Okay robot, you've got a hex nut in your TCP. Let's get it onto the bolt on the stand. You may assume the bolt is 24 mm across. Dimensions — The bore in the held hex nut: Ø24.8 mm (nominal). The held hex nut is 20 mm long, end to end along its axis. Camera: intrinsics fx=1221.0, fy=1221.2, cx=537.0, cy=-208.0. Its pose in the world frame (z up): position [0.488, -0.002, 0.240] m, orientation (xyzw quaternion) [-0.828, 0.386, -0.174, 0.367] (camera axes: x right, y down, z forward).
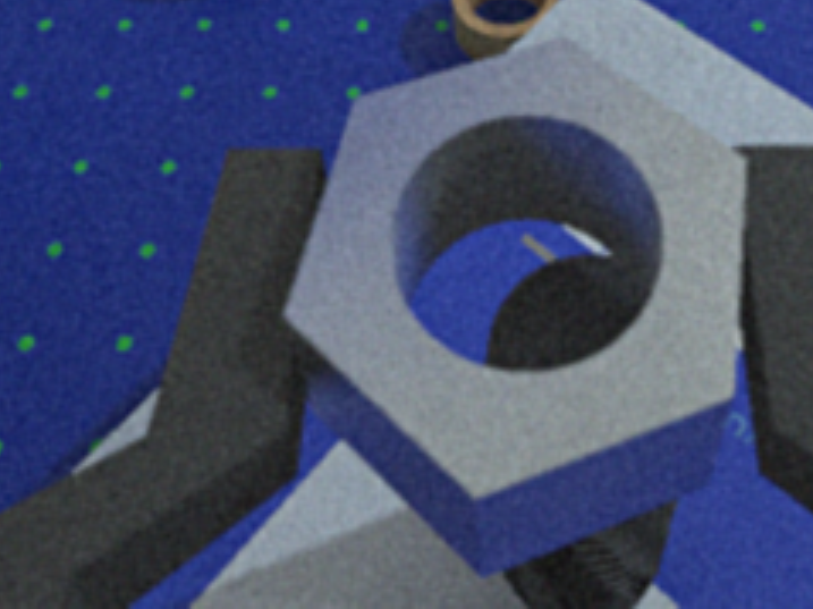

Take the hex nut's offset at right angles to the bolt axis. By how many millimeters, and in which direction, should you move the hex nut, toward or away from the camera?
1.5 mm away from the camera
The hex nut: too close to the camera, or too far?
Too close
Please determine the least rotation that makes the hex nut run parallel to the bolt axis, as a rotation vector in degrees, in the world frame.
[0, 0, 0]
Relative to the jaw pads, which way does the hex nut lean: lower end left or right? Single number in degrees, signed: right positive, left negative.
0
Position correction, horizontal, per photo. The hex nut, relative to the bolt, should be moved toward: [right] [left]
Right
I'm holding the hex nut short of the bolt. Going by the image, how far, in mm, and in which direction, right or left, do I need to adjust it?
7.0 mm, right
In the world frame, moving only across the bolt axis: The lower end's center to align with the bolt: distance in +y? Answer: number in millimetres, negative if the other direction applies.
-4.7
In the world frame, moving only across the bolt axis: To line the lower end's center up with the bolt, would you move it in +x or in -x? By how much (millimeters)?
5.4 mm +x
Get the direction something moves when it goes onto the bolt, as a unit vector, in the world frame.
[0.00, 0.00, -1.00]
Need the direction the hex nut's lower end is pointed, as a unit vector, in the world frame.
[0.00, 0.00, -1.00]
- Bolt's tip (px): (593, 353)
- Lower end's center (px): (526, 333)
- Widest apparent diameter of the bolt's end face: 209 px
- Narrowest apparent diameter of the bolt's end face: 201 px
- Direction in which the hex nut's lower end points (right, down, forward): [-0.01, 0.74, 0.67]
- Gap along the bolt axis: 7.2 mm
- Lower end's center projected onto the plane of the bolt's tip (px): (526, 363)
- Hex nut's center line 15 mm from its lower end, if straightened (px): (526, 262)
